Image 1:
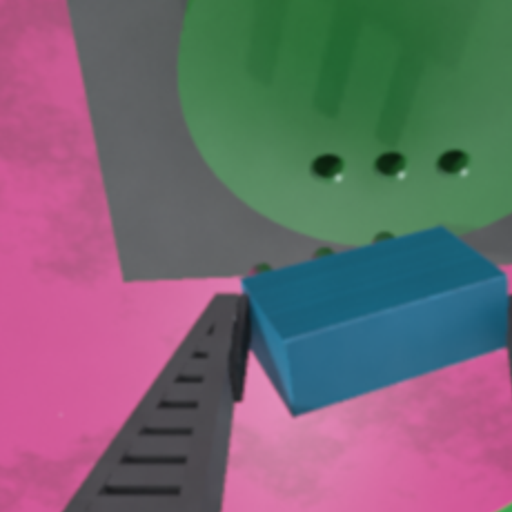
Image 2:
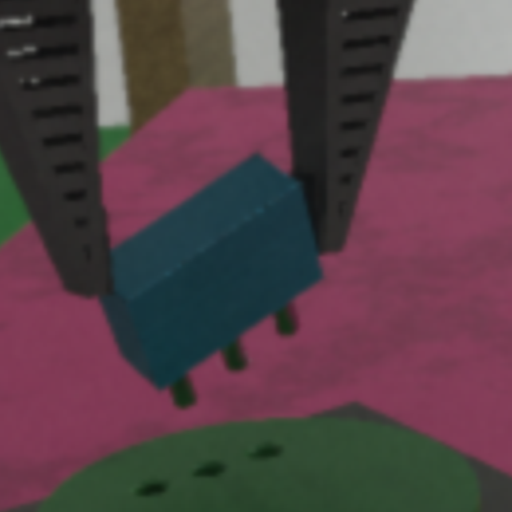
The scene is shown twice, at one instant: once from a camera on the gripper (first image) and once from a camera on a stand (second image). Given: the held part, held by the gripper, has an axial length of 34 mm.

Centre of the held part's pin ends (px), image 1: [323, 258]
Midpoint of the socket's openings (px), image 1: [391, 166]
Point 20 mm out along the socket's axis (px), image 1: [401, 236]
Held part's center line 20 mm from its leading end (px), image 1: [367, 304]
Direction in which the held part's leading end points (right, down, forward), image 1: [-0.41, -0.26, 0.88]
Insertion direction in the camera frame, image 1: [-0.08, -0.58, 0.81]
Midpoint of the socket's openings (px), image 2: [207, 469]
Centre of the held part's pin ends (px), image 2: [237, 363]
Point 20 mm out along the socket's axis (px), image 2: [196, 364]
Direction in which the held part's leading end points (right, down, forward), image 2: [0.23, 0.54, 0.81]
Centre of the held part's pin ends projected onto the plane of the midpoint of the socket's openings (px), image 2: [244, 434]
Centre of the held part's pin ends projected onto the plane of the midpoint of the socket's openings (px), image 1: [321, 209]
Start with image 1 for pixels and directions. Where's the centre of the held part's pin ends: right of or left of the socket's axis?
Left
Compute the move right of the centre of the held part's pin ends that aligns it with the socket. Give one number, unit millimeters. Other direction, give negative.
14.2
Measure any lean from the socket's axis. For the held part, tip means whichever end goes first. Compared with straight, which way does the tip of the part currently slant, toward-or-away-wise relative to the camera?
Away from the camera
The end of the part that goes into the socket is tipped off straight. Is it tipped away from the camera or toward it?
away
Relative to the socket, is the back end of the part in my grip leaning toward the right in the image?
Yes
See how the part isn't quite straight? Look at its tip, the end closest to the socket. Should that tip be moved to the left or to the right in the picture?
Right
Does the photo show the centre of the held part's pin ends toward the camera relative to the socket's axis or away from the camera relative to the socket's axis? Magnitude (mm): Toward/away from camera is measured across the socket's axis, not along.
8.9 mm away
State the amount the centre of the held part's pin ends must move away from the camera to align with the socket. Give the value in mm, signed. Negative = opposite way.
-8.9
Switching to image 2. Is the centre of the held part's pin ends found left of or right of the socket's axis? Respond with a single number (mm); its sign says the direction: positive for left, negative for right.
-7.4
